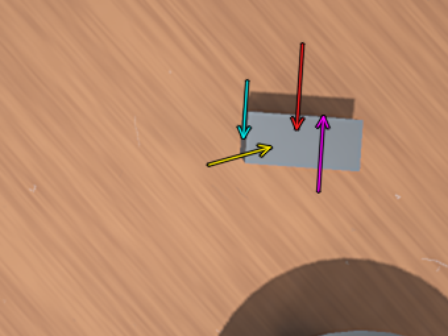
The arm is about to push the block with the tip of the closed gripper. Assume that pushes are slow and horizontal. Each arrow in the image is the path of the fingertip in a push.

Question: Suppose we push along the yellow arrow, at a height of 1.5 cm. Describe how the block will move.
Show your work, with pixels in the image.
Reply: The push goes from (208, 164) to (270, 147).
In the image, it goes mostly right.
The center of mass is at (297, 138).
The push's line passes through the center of mass.
Pushing right, through the center of mass, slides it with almost no turn.
Answer: It slides along with almost no turn.
